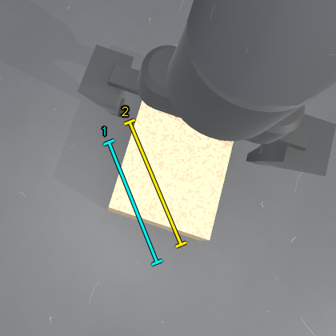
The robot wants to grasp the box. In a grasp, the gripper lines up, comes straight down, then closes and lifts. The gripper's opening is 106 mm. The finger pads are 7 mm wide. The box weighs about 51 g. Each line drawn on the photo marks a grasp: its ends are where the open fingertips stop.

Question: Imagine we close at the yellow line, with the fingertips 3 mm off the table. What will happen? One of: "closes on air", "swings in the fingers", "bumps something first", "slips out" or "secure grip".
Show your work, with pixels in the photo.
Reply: Open fingertips: [129, 122] and [181, 244]
Way in: a finger hits the box at [140, 107].
Answer: bumps something first
